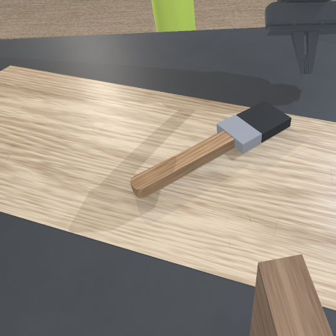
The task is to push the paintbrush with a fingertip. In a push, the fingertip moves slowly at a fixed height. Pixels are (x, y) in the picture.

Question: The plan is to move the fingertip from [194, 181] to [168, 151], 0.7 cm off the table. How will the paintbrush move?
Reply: It slides, and turns clockwise by about 20° (seen from above).
